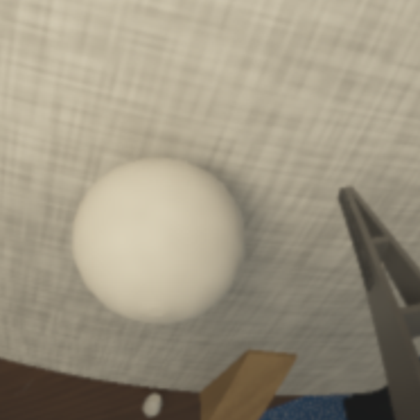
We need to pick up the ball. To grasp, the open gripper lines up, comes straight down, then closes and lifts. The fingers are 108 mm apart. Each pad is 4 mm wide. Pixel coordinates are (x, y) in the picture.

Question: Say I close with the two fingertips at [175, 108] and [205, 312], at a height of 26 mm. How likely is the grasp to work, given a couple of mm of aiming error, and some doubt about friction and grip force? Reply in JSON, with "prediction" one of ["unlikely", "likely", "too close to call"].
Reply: {"prediction": "likely"}
